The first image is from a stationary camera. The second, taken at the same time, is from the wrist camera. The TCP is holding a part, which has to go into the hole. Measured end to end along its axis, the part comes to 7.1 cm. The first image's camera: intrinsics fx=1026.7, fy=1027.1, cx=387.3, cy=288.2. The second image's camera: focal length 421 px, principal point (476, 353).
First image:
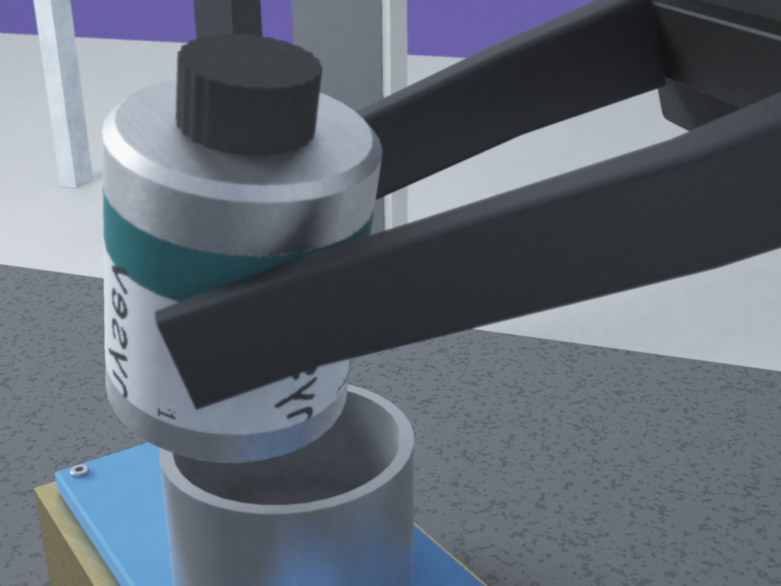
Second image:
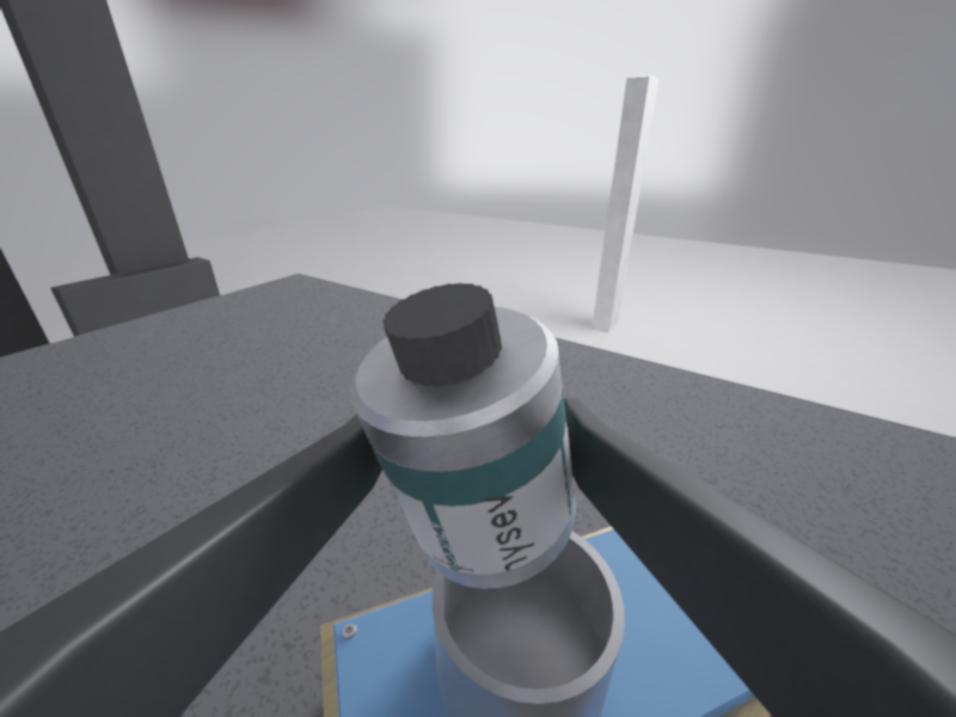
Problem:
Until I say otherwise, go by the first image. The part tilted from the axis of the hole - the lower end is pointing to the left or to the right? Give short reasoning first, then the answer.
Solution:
Lower end at (228, 387)
50 mm back along its center line: (243, 170)
If it were straight, that would be at (209, 151)
The difference has a component of 33.2 px to the right
At about 5.51 px/mm, that's 33.2 / 5.51 = 6.0 mm
Its top leans asin(6.0 / 50) = 7° that way, so its lower end points to the left
Answer: Left

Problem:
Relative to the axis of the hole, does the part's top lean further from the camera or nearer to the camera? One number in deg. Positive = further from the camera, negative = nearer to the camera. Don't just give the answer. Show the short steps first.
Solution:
If it were straight, the part would be seen about 62° from end-on
It's seen about 51° from end-on
Its top leans 62 - 51 = 11° nearer to the camera, so its lower end points further from the camera
Answer: -11

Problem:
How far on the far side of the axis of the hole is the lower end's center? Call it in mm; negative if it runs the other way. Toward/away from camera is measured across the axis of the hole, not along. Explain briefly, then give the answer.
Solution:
The first image: lower end at (228, 387), hole at (287, 438)
The second image: lower end at (494, 510), hole at (525, 591)
Let g be the gap along the axis, d the offset away from the first image's camera, and s the offset to the right in the first image
s ≈ -11.9 mm
In the first image it looks 11.3 mm out along the axis: 0.86 g + 0.52 d + 0.02 s = 11.3
In the second image it looks -11.5 mm across the axis (right is positive): 1.0 d + 0.1 s = -11.5
Solving: g = 19.7 mm, d = -10.3 mm
Answer: -10.3

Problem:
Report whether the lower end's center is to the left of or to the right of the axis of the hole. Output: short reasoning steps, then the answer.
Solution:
Lower end at (228, 387), hole at (287, 438)
Gap along the axis ≈ 19.7 mm
Pushed straight in, it lands at (235, 469)
Its miss has a component of 54.6 px to the left
Scale that way ≈ 4.61 px/mm
Offset = 54.6 / 4.61 = 11.8 mm
Answer: Left
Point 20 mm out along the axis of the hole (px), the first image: (283, 359)
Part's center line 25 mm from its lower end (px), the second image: (478, 454)
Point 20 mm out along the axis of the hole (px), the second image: (529, 546)
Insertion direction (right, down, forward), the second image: [0.00, 0.89, 0.46]
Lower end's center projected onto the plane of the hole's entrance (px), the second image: (493, 553)
